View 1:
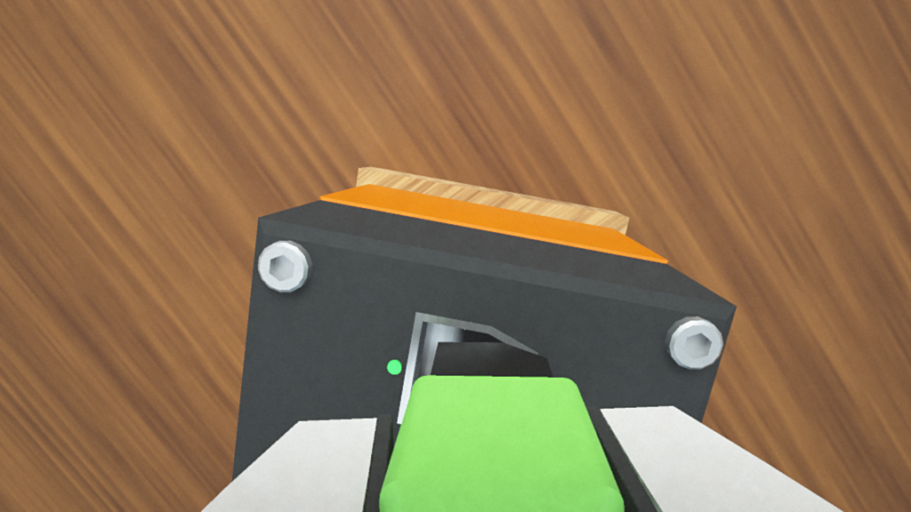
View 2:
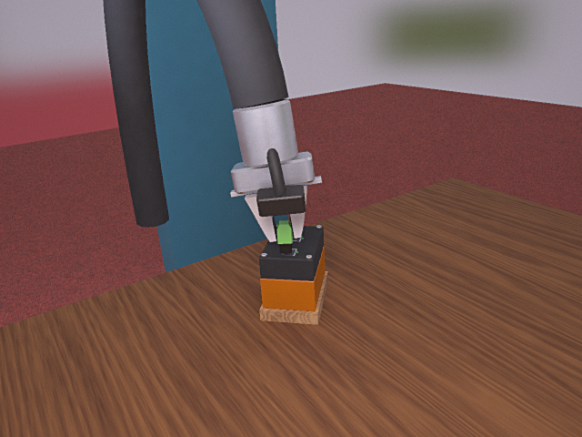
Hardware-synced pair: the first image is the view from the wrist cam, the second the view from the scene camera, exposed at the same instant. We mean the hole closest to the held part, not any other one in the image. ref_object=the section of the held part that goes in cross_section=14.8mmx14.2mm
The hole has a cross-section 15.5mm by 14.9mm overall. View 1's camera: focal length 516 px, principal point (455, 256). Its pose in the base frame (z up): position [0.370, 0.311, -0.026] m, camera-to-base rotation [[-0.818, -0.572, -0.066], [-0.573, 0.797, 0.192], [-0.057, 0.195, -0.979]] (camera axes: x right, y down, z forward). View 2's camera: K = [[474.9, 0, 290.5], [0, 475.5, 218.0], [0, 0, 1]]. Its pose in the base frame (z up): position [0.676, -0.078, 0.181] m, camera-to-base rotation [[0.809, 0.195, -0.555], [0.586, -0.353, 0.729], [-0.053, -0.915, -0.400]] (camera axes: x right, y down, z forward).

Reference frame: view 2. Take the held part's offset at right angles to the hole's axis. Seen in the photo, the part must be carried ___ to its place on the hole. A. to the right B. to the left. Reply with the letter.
A

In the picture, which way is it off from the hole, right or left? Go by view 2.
left

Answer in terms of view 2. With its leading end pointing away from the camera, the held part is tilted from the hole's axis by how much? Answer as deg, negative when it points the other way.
0

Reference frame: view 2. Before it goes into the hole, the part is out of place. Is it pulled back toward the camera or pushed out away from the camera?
Pushed out

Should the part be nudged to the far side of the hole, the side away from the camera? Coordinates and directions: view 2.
No

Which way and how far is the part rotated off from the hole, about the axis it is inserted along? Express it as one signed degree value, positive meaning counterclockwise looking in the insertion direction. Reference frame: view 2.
+10°

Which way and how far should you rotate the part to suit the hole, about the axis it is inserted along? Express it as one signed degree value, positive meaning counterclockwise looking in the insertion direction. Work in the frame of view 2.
-10°
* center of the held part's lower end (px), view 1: (492, 390)
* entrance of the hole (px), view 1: (467, 380)
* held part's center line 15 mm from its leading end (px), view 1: (494, 451)
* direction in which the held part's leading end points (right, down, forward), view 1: [0.05, -0.20, 0.98]
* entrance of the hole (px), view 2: (288, 252)
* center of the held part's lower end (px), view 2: (285, 250)
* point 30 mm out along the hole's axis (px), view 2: (287, 230)
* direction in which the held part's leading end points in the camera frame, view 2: [0.06, 0.91, 0.40]
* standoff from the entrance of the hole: 1.5 mm
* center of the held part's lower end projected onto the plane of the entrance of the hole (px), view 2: (286, 251)
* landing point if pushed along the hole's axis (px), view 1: (491, 385)
